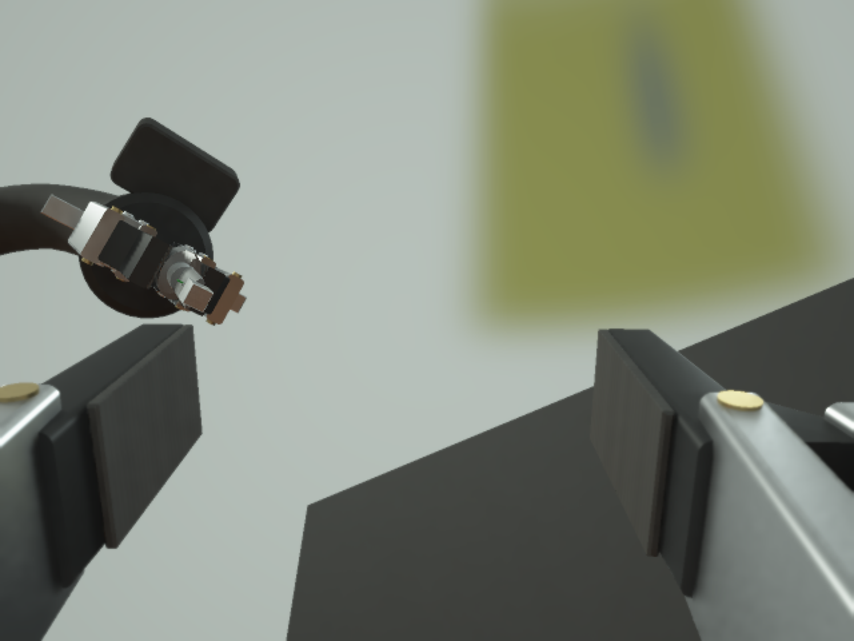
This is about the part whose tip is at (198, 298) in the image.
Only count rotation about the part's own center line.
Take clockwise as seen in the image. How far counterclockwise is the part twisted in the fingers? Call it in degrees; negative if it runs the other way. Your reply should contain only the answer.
1
